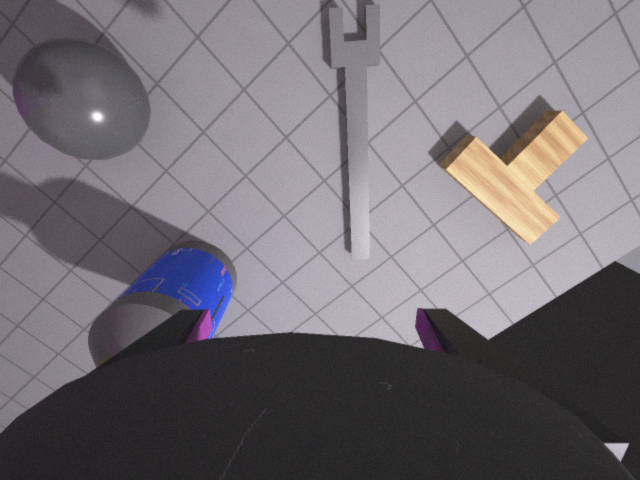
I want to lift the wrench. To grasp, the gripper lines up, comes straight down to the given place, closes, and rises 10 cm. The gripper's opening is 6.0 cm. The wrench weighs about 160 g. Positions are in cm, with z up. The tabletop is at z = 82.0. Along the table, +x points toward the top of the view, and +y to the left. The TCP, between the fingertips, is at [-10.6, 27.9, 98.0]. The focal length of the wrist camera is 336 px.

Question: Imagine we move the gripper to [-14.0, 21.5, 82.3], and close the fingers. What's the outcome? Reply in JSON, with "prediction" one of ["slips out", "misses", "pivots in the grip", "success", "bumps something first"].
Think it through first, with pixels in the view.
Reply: Open fingertips: [362, 235] and [440, 235]
Their height above the table: 0.3 cm
Way in: a finger hits the wrench at [361, 234].
Answer: {"prediction": "bumps something first"}
